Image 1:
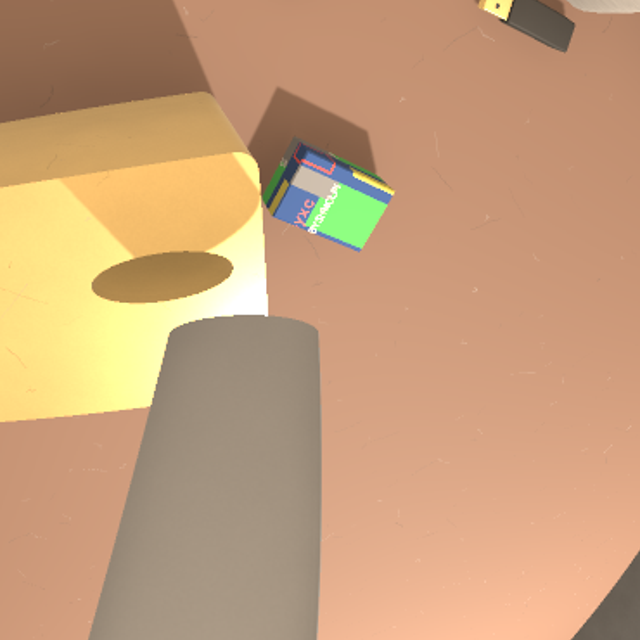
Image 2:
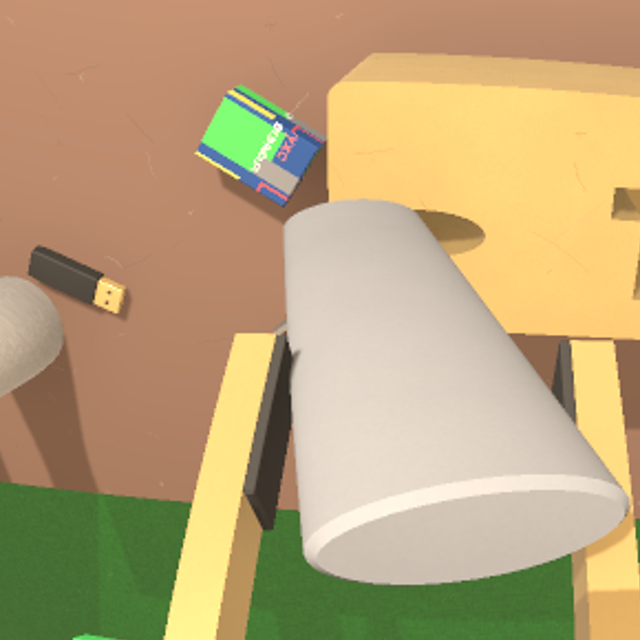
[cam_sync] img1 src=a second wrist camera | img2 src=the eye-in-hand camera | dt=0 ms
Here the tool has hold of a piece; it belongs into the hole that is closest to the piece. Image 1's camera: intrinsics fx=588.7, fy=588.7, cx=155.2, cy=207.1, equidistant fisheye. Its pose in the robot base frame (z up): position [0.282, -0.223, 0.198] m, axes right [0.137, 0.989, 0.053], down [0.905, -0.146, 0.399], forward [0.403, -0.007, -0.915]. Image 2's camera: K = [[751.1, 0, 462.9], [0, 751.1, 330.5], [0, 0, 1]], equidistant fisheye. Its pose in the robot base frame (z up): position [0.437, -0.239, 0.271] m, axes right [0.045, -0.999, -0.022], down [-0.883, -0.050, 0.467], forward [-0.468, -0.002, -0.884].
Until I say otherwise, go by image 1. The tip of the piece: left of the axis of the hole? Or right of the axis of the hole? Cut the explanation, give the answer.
right
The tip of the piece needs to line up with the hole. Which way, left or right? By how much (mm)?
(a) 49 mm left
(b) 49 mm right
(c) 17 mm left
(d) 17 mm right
c
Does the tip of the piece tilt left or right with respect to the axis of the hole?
right
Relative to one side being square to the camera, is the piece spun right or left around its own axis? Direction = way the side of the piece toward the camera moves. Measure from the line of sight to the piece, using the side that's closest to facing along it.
left
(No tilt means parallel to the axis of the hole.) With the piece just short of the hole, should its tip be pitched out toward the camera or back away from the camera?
Back away from the camera
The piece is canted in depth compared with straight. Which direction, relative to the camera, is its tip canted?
Toward the camera
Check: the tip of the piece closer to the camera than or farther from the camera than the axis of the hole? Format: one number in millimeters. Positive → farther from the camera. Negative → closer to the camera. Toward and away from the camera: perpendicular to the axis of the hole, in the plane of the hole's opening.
+10
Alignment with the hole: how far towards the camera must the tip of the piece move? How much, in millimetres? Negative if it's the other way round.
+10
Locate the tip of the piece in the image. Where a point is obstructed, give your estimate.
(243, 333)
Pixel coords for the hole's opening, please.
(162, 277)
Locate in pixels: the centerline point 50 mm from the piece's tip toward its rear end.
(220, 513)
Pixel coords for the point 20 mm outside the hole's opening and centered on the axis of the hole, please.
(167, 321)
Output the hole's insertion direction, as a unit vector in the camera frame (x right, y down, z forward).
[-0.05, -0.40, 0.92]
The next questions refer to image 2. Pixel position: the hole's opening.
(421, 233)
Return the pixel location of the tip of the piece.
(351, 223)
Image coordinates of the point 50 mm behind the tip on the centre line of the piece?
(374, 283)
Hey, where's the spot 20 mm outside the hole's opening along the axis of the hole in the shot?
(415, 259)
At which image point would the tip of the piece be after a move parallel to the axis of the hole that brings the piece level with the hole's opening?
(361, 203)
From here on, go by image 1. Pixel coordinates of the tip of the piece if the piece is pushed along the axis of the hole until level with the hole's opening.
(231, 295)
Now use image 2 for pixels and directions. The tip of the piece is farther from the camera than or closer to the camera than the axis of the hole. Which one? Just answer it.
closer
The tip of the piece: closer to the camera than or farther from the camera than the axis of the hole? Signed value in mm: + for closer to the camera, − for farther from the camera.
+3
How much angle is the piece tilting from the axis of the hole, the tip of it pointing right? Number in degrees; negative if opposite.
-12
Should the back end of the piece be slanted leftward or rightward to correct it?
It should be slanted leftward.
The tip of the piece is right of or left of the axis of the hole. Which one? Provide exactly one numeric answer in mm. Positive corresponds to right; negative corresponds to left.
-19
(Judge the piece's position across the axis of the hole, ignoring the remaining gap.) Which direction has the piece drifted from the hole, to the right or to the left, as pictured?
It has drifted to the left.
